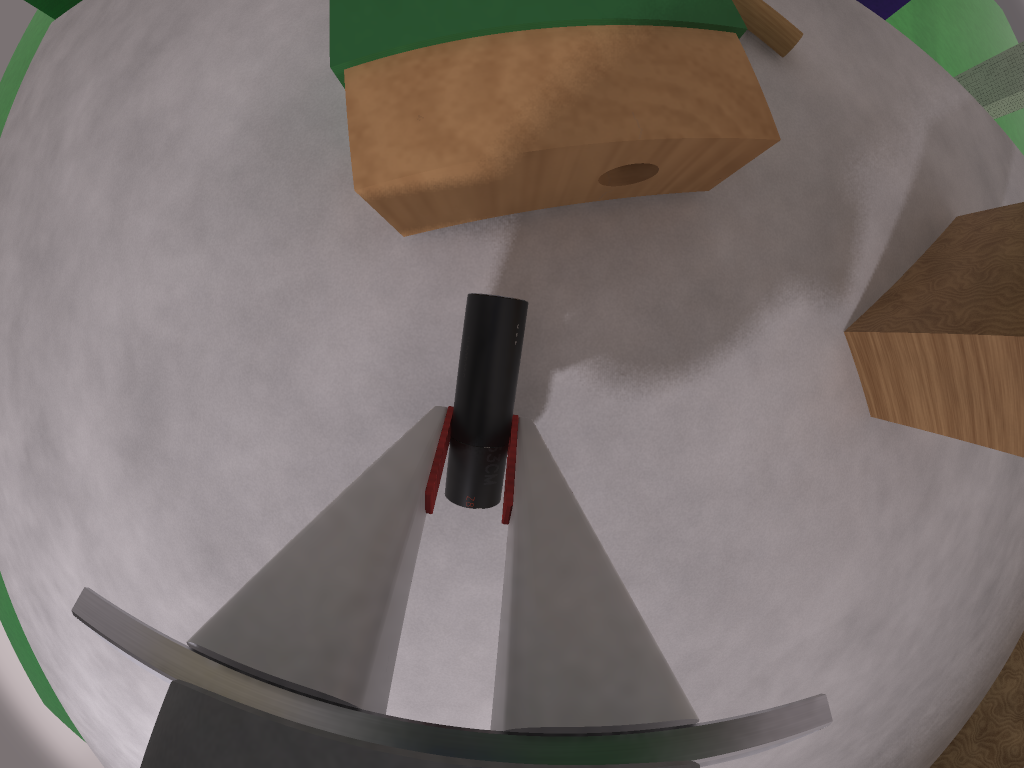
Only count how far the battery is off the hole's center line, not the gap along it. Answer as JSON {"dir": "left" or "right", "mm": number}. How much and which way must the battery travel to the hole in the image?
{"dir": "right", "mm": 36.7}

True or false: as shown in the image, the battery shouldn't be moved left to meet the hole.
True

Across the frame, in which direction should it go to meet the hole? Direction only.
right

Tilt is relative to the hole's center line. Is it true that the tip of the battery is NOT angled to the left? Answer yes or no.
yes
